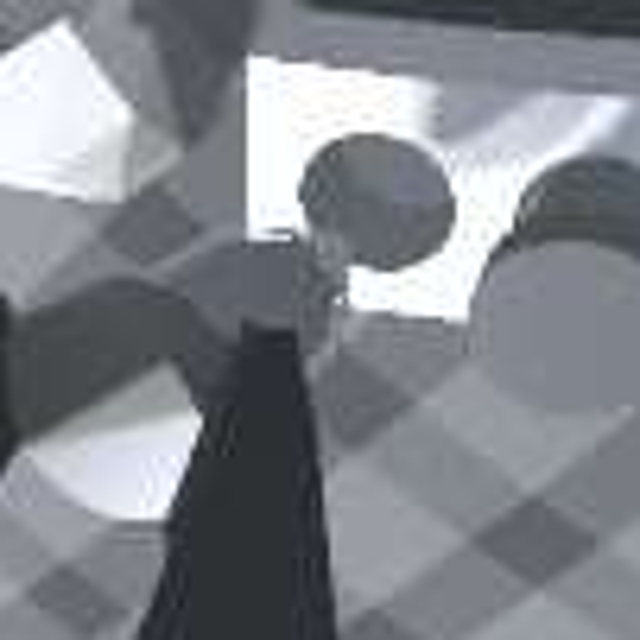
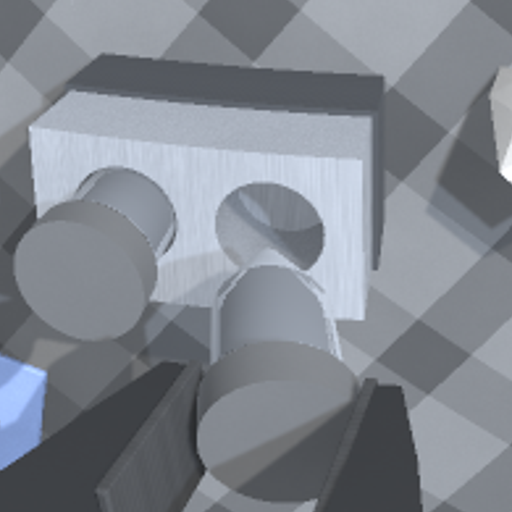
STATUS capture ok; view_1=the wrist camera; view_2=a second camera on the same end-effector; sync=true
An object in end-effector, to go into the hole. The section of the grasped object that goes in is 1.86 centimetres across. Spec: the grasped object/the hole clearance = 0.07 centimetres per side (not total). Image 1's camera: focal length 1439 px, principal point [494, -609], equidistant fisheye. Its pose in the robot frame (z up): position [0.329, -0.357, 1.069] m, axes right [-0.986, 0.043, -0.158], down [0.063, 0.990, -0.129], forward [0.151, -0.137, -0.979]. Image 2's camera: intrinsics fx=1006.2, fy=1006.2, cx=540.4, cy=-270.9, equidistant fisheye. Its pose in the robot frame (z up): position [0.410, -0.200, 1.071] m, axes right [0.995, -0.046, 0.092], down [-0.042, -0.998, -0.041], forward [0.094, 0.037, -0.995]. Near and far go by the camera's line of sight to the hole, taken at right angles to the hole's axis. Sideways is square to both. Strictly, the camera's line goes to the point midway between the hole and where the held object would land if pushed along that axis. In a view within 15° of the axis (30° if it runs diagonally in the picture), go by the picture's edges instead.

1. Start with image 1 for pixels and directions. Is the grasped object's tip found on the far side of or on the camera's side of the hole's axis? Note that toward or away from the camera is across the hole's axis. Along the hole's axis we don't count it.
Far side
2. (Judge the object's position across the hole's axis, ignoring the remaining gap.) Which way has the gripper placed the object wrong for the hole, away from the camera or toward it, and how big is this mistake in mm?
Away from the camera, 1.6 mm.
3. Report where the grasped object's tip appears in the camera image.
[334, 251]
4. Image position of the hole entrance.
[376, 203]
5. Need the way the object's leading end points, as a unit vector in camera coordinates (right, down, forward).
[0.34, 0.19, 0.92]
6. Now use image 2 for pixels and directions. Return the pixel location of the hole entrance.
[269, 231]
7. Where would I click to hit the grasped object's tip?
[267, 260]
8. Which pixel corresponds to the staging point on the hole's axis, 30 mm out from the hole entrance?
[238, 314]
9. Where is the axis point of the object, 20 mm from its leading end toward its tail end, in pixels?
[273, 326]
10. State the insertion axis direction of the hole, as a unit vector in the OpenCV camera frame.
[-0.09, 0.04, 0.99]
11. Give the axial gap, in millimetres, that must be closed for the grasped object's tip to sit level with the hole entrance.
12.8 mm
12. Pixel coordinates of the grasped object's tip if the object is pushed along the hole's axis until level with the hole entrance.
[279, 227]
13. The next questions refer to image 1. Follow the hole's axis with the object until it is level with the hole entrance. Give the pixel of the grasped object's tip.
[361, 208]
